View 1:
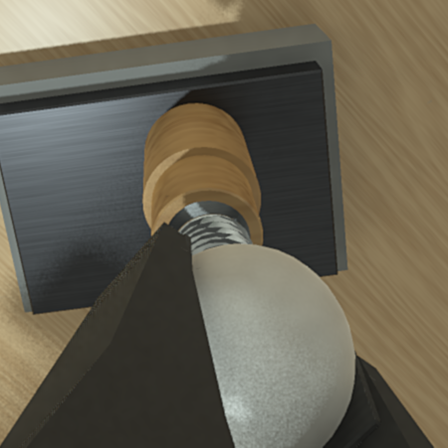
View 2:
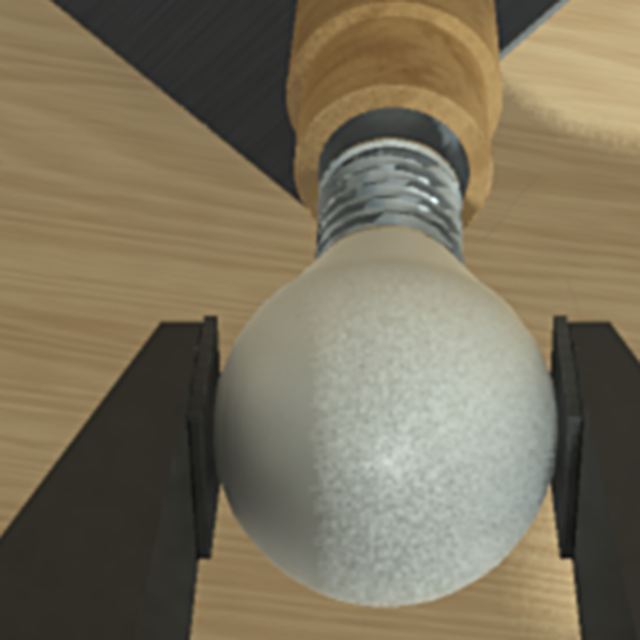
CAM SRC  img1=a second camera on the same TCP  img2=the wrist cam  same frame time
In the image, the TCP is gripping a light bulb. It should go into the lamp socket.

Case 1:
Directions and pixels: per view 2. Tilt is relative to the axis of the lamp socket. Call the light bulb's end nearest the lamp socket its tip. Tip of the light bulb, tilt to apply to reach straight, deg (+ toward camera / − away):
-5°

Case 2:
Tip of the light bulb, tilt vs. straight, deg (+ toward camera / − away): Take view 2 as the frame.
5°

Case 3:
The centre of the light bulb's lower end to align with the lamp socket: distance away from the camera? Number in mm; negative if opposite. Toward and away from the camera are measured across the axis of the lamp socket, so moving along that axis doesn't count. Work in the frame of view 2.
-0.2

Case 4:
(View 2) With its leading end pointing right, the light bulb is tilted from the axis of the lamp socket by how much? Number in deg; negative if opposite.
0

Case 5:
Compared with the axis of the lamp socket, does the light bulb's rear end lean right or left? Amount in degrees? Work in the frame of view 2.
0 degrees
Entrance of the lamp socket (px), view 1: x=207, y=239
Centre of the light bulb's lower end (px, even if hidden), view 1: x=210, y=249
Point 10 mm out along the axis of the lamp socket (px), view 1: x=210, y=264
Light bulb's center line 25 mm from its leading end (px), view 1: x=230, y=313
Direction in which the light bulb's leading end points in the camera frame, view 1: [-0.09, -0.23, 0.97]
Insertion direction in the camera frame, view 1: [-0.03, -0.30, 0.95]
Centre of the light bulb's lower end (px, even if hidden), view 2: x=390, y=192
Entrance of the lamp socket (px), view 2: x=393, y=173
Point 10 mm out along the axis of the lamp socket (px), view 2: x=393, y=220
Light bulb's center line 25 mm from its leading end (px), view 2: x=387, y=339
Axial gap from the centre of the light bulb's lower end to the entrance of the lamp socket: 3.9 mm
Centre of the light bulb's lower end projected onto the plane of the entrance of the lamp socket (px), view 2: x=390, y=174
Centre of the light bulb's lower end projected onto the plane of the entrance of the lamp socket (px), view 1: x=209, y=240
